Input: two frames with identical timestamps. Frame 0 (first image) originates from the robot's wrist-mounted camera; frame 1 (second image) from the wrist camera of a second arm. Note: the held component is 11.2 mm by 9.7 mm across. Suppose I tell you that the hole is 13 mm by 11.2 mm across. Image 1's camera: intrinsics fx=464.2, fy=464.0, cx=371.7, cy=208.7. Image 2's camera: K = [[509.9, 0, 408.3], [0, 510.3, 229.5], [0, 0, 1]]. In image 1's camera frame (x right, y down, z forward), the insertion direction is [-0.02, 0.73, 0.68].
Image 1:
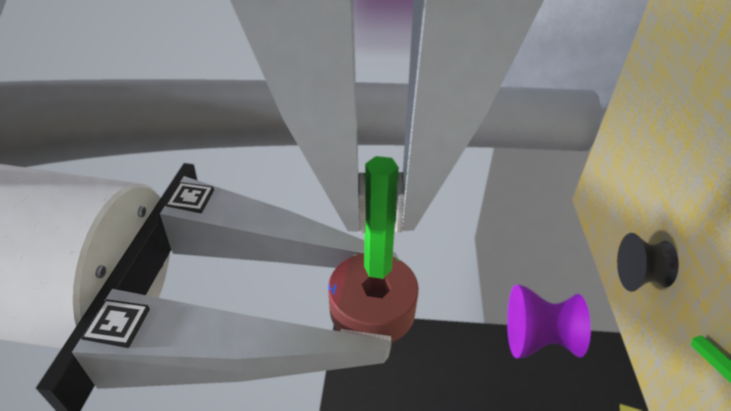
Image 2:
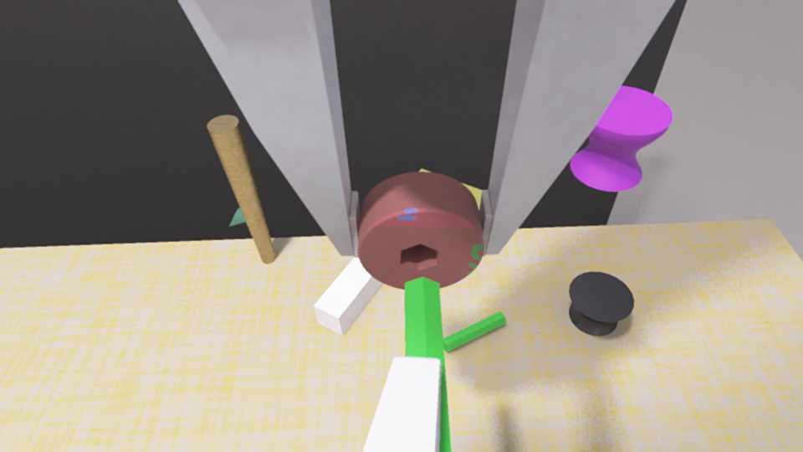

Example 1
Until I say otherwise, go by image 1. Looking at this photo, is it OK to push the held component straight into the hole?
Yes. It's lined up and straight, so push it straight in.
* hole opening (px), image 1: (376, 286)
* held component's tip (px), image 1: (377, 268)
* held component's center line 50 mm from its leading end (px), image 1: (381, 170)
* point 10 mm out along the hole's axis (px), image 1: (377, 271)
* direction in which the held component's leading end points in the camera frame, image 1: [-0.02, 0.73, 0.68]
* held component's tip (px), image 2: (421, 289)
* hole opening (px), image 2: (419, 257)
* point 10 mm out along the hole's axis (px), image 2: (420, 284)
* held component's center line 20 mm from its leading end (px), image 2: (424, 351)
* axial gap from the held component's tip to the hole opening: 1.14 cm
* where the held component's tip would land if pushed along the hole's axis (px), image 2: (420, 258)
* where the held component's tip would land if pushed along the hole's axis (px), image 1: (377, 285)
